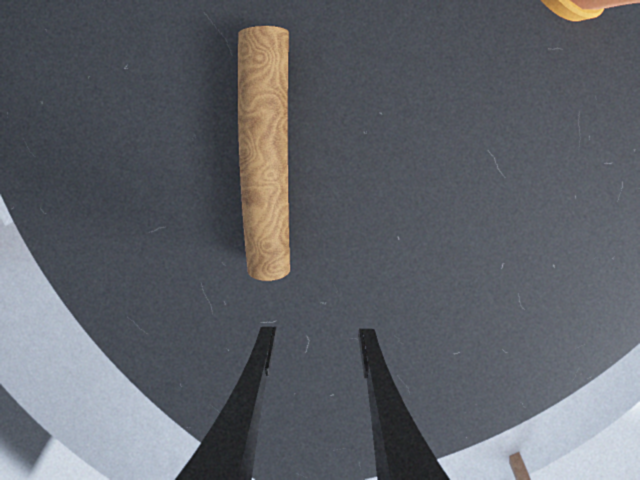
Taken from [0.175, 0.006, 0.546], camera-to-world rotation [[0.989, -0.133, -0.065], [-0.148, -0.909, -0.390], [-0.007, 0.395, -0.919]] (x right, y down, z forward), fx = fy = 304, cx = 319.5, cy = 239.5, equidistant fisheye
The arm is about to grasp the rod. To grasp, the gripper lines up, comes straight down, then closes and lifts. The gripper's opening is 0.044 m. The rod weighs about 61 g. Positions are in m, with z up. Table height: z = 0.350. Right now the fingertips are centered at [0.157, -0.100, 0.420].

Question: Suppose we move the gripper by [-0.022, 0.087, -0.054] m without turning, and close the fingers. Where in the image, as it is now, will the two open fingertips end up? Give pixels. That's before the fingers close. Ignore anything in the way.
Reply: [226, 159] and [297, 159]

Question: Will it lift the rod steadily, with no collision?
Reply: Yes.
